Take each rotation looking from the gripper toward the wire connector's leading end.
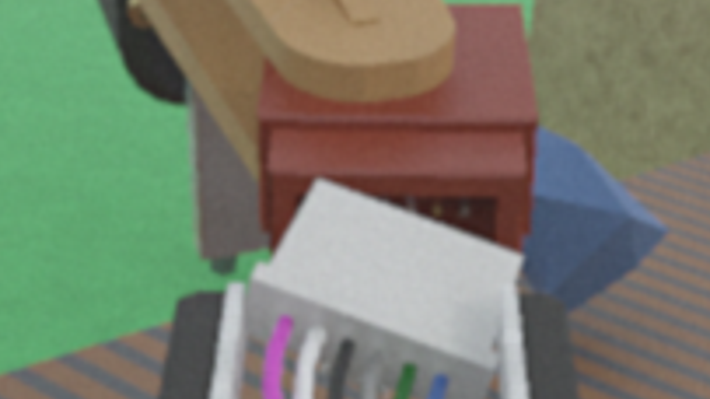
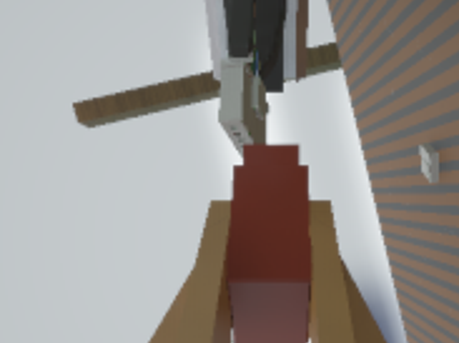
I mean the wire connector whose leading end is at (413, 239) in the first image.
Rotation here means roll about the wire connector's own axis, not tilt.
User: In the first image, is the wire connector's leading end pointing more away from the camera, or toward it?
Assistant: away
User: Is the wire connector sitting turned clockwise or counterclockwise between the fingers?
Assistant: clockwise
